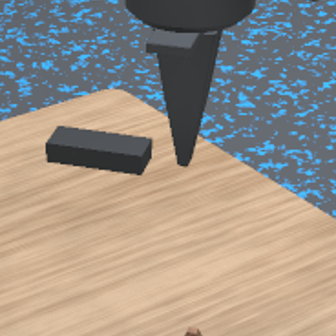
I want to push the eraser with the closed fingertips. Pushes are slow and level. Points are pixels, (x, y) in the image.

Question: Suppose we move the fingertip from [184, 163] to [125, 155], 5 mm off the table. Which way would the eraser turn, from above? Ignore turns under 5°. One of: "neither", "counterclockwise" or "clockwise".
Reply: neither
